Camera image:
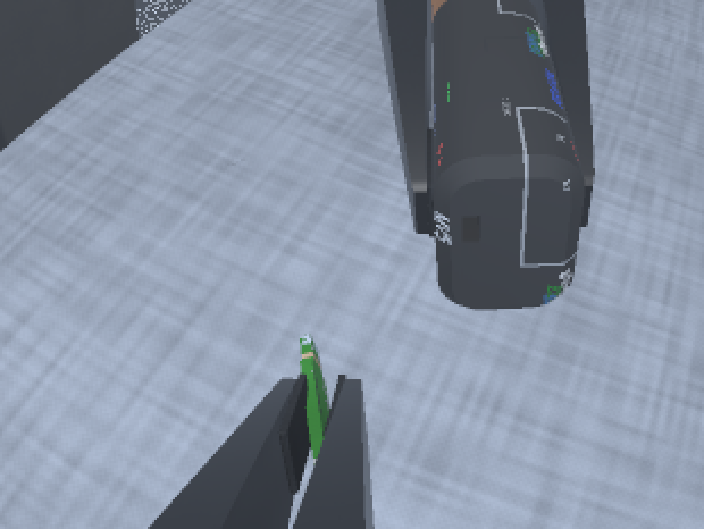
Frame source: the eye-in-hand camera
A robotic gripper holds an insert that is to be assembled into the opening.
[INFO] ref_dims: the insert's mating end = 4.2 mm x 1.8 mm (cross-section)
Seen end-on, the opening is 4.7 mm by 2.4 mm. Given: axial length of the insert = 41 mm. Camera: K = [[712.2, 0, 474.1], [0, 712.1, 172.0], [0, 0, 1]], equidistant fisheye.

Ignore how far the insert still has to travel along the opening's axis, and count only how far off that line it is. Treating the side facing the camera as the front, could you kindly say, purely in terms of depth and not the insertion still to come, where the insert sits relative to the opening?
Behind it

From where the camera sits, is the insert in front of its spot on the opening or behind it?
behind

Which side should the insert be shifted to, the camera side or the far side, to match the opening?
The camera side, 26 mm.

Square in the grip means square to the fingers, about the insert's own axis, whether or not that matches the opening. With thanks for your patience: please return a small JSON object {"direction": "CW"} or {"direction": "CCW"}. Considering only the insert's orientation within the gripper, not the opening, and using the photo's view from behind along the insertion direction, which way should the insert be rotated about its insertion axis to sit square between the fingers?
{"direction": "CW"}

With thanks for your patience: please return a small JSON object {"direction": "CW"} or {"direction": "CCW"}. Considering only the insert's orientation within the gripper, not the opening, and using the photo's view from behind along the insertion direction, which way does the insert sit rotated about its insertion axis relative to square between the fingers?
{"direction": "CCW"}

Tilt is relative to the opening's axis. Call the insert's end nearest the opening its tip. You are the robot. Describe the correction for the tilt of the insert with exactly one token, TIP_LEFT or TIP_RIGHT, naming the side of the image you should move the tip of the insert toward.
TIP_RIGHT

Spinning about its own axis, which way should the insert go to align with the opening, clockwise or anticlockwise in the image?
It should go clockwise.

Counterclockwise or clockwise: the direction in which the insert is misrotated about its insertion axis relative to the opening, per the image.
counterclockwise

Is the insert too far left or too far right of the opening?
left

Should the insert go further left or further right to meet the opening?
right

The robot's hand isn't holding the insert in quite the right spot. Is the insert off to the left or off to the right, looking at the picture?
It's off to the left.

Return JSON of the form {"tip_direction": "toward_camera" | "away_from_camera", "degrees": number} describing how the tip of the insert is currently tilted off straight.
{"tip_direction": "away_from_camera", "degrees": 3}
